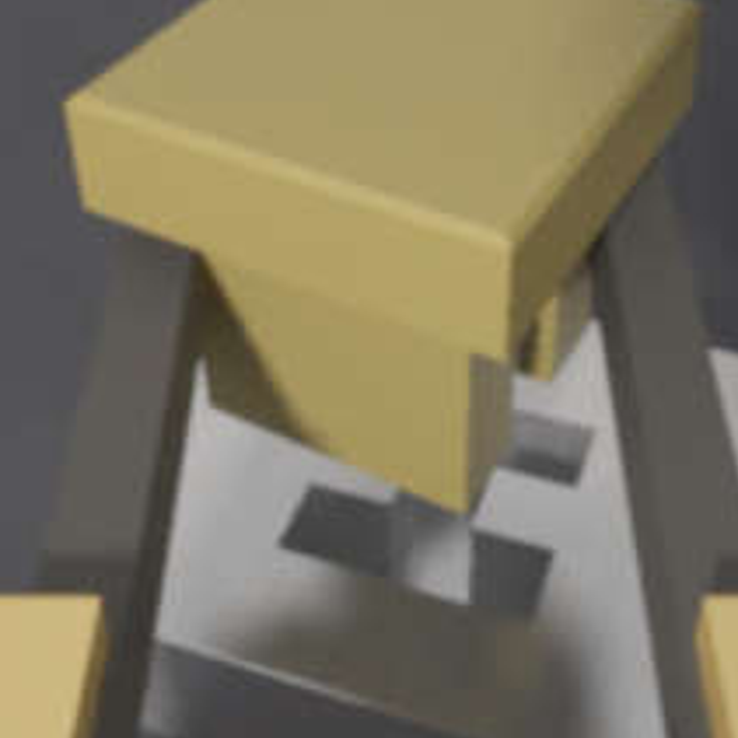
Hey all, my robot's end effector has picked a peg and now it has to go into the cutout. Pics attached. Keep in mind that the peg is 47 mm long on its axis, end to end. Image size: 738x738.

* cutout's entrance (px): (443,485)
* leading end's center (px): (404,371)
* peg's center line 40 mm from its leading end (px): (401,102)
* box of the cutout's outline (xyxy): [287, 371, 591, 622]
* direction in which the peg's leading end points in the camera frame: [0.01, 0.78, 0.63]
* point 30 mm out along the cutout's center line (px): (447,325)
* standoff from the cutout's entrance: 24.9 mm
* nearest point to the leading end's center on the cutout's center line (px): (446,355)
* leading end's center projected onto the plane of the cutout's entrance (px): (404,502)

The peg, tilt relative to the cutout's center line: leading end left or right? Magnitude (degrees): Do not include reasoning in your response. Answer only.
right, 0.4°

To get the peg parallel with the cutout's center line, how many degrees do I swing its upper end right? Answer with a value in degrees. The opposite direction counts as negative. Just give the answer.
0.4

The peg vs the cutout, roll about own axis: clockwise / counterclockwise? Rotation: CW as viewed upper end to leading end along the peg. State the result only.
clockwise

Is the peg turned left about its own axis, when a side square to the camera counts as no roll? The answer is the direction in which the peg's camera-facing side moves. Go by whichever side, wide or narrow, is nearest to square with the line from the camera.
yes

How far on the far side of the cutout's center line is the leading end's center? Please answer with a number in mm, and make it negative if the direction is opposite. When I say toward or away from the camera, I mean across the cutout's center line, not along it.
-3.0

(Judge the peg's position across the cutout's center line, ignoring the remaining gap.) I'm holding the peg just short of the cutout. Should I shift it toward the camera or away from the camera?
I should shift it away from the camera.

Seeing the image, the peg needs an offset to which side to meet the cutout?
The right

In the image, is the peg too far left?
Yes

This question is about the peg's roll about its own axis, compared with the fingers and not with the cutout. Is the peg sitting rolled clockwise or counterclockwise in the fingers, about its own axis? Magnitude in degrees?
clockwise, 29.2°
